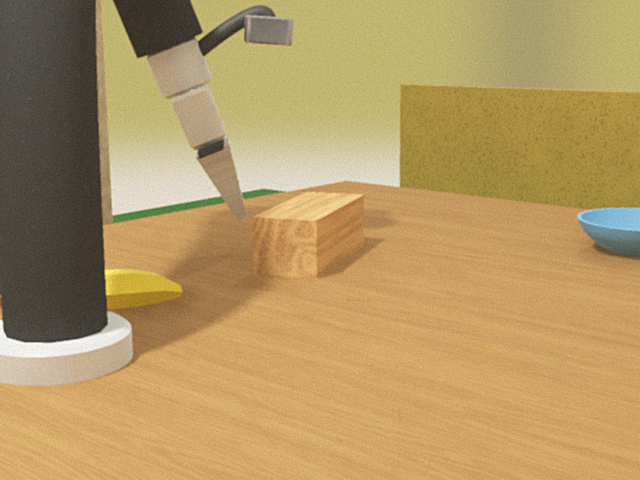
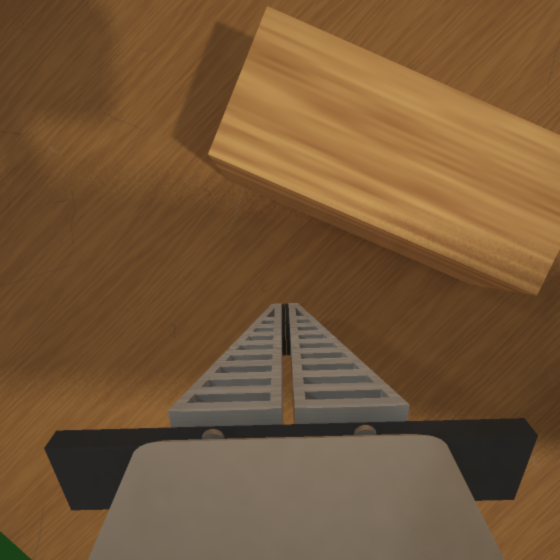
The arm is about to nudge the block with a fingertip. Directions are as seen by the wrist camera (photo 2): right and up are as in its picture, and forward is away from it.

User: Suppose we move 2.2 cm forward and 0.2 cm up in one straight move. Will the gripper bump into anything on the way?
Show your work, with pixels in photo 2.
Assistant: Path of the gripper's tip: (285, 312) to (284, 304)
Height above the table: 2.9 cm to 0.7 cm
Nothing is in the way.
Answer: No
